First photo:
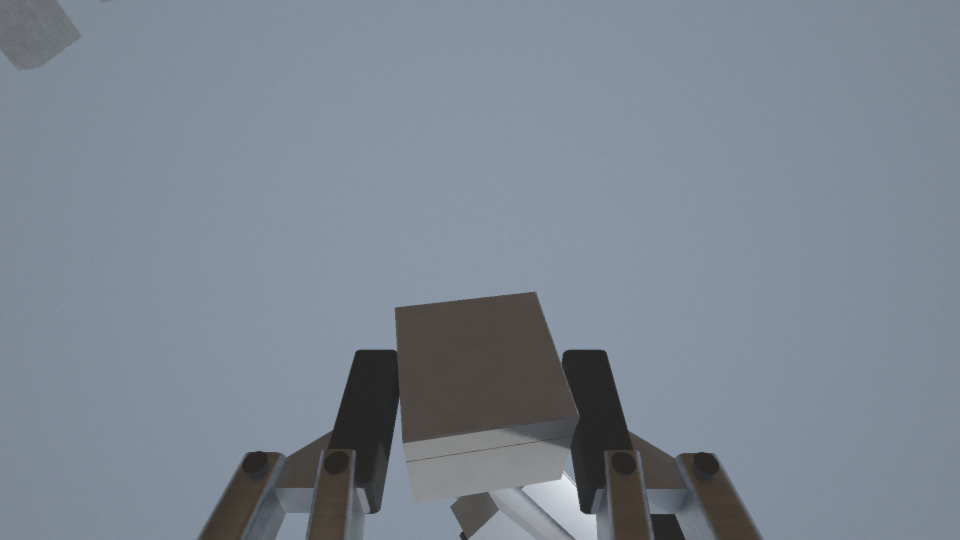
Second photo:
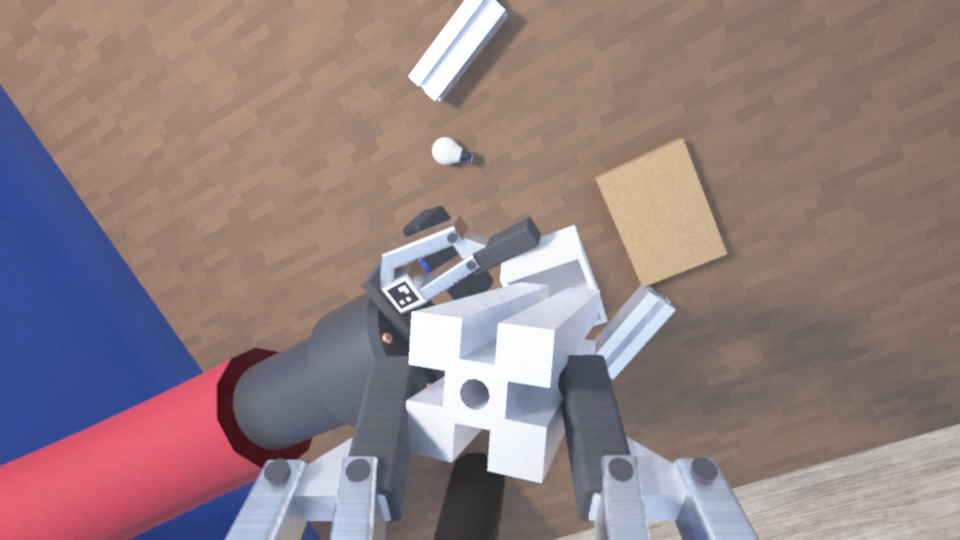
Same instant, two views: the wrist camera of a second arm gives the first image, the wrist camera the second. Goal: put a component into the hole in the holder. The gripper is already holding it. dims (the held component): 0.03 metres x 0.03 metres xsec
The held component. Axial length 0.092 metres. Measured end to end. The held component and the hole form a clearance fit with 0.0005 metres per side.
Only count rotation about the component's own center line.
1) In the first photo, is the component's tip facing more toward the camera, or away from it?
toward

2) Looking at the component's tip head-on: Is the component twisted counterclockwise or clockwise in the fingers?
counterclockwise

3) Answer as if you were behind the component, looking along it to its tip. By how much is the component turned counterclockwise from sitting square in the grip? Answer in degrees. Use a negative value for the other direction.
-5
